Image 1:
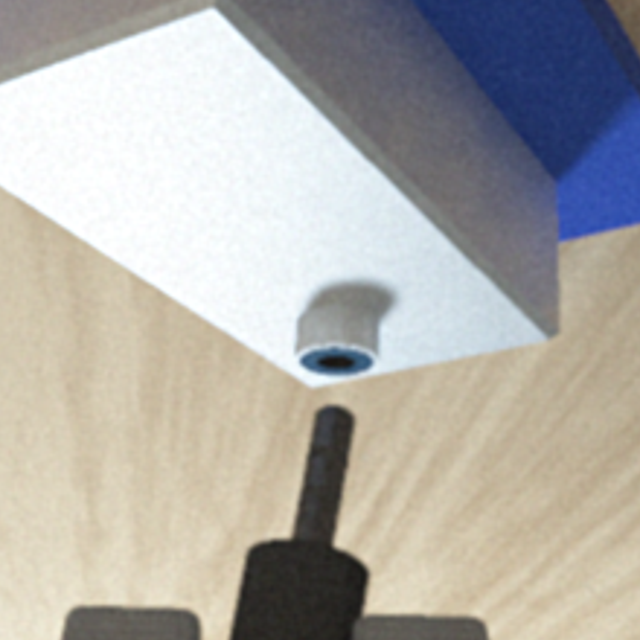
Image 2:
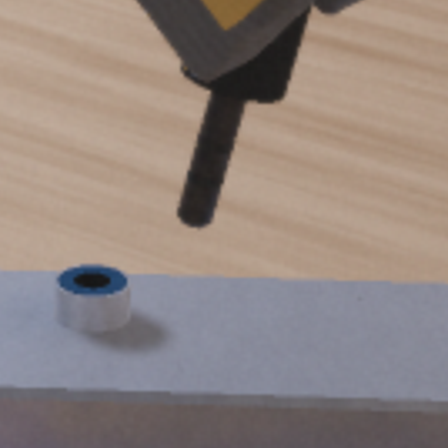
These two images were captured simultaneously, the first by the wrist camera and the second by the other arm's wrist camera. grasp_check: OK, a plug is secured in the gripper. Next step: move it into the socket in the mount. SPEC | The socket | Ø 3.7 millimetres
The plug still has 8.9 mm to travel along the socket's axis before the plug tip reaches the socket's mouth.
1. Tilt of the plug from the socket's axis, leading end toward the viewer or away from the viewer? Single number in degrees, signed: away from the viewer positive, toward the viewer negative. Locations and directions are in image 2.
-2.6

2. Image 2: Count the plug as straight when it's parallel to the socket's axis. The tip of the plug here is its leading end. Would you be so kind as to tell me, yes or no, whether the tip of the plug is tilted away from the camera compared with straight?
No
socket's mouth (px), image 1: [336, 361]
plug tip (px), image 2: [192, 222]

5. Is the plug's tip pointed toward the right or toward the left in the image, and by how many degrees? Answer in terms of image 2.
Toward the left, 12.5°

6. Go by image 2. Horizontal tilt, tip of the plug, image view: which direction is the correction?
Right
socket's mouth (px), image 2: [92, 280]
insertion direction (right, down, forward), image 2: [-0.01, 0.83, 0.56]
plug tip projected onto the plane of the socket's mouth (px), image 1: [338, 311]
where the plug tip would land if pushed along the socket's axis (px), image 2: [188, 308]
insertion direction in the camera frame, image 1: [0.02, -0.97, 0.23]
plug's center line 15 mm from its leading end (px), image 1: [305, 577]

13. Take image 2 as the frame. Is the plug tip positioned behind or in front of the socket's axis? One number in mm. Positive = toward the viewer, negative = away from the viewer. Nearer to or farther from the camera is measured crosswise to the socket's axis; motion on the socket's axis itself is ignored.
+5.5

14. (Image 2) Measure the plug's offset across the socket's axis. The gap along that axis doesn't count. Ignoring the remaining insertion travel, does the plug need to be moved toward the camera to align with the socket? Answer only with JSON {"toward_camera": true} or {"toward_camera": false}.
{"toward_camera": false}
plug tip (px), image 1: [336, 411]

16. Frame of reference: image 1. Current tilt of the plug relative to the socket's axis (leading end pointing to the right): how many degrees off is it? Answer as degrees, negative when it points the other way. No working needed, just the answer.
+8.3

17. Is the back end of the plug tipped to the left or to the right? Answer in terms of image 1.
left
